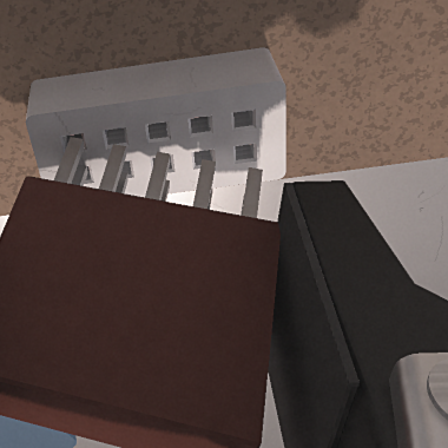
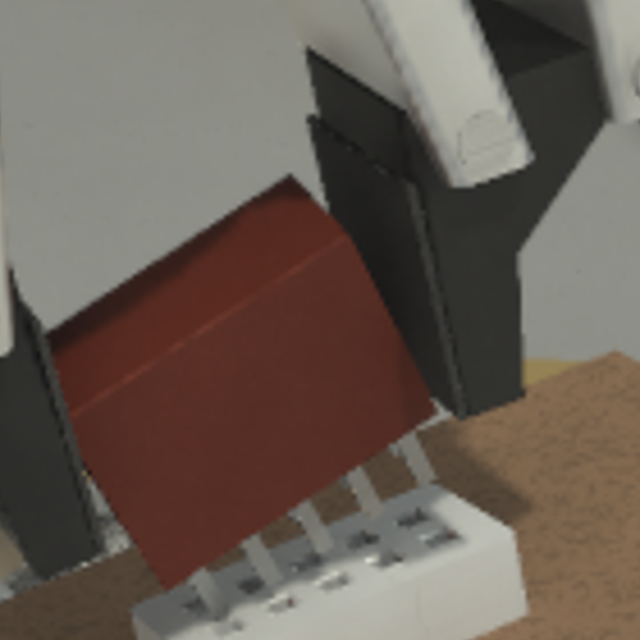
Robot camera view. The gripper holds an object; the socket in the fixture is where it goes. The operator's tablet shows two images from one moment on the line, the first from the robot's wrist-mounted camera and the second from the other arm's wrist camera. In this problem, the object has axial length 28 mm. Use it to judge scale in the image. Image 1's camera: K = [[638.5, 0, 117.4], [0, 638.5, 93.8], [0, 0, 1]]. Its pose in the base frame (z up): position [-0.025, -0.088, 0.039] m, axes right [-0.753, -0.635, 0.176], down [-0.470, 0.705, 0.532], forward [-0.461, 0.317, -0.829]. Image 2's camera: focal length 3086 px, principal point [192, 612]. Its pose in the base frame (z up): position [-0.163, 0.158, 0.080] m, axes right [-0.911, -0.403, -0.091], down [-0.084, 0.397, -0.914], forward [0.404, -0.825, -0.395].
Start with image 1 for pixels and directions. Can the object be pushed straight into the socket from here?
No. Tilt the object's rear end 18.0° to the right and 11.4° nearer to the camera, pivoting on its leading end. Turn it 7.0° anticlockwise, as seen from its rear end. Then guide it straight in.
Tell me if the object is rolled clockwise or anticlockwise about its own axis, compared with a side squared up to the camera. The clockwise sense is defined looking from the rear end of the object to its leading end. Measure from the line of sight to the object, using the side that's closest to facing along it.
anticlockwise
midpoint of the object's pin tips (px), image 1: [163, 170]
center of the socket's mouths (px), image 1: [160, 148]
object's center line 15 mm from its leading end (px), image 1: [133, 289]
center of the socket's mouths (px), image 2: [320, 571]
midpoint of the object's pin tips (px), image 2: [311, 529]
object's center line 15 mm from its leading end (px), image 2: [241, 407]
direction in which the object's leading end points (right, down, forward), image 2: [0.40, 0.64, 0.66]
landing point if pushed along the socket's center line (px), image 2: [320, 571]
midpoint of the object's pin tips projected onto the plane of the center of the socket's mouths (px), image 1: [160, 148]
